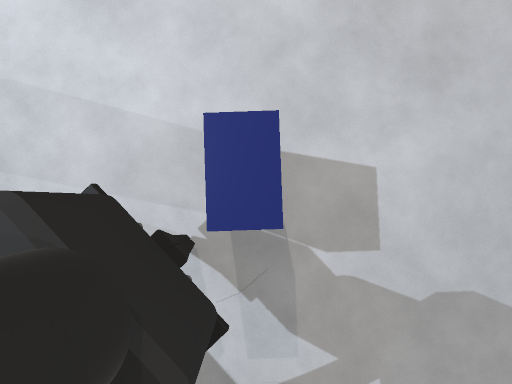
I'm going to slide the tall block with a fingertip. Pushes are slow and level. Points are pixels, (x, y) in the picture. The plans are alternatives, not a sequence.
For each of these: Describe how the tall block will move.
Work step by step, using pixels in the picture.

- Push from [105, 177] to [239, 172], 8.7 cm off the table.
Center of mass: [246, 178]
The push is 8.7 cm up, and the edge of the base is 1.6 cm past the center of mass.
Tipping takes table friction over about 0.2, and most tables have more.
Answer: It starts to tip over.

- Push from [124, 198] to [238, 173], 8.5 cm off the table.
Center of mass: [246, 178]
The push is 8.5 cm up, and the edge of the base is 1.7 cm past the center of mass.
Tipping takes table friction over about 0.2, and most tables have more.
Answer: It starts to tip over.
